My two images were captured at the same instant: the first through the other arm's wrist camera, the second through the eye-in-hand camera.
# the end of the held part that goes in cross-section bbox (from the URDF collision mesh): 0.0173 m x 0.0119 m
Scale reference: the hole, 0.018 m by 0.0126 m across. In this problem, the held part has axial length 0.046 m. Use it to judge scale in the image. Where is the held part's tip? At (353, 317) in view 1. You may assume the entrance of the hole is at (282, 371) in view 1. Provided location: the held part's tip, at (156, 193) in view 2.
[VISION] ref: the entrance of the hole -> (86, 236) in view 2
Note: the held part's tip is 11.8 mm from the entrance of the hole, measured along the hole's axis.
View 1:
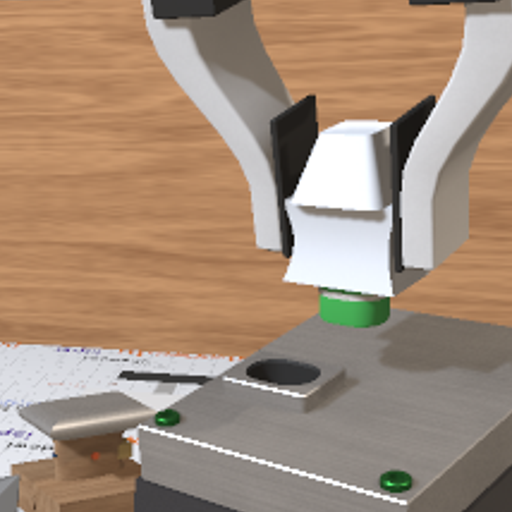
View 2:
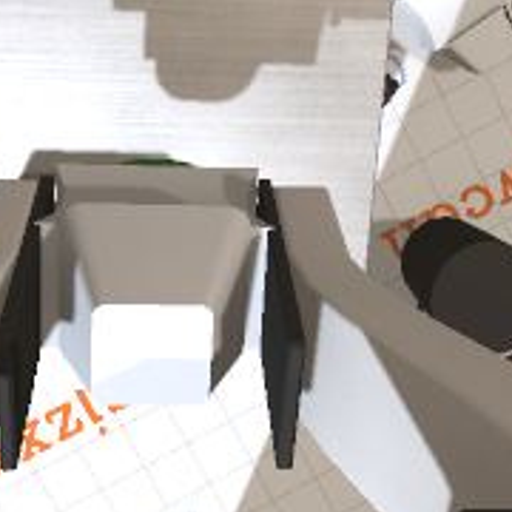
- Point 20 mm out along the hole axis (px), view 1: (281, 297)
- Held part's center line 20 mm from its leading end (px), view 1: (355, 238)
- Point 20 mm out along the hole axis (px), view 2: (75, 293)
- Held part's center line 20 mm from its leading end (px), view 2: (155, 249)
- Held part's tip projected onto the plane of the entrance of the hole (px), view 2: (157, 166)
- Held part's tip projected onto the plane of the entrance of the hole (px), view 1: (353, 361)
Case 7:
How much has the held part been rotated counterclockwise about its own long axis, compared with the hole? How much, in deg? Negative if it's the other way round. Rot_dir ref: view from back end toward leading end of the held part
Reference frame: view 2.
0
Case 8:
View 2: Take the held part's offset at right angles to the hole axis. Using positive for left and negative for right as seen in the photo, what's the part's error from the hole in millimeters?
-11 mm
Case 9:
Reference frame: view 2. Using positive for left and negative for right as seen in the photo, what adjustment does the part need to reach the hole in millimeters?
+11 mm
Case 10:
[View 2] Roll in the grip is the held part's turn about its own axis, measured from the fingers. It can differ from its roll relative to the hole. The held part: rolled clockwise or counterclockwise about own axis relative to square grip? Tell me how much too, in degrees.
0°
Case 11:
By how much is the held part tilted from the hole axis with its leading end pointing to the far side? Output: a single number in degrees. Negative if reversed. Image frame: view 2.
0
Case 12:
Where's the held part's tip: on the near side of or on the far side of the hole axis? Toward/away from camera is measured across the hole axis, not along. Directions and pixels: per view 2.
Near side
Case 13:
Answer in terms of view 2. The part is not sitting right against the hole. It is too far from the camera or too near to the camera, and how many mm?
Too near to the camera, by 14 mm.
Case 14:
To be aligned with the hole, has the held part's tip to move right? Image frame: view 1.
No
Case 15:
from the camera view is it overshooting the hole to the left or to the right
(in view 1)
to the right
